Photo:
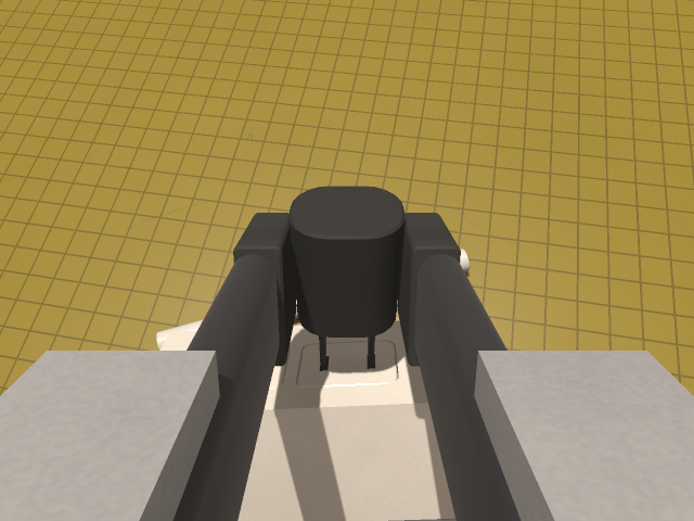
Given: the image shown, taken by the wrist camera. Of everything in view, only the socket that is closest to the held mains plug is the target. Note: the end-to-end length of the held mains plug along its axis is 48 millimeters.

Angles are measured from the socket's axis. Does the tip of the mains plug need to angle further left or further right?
Further right
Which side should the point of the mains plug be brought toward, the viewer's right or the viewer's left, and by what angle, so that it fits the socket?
The viewer's right, 3°
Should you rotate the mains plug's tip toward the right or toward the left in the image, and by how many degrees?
Toward the right, 3°
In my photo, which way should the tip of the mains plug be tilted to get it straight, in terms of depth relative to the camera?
Toward the camera
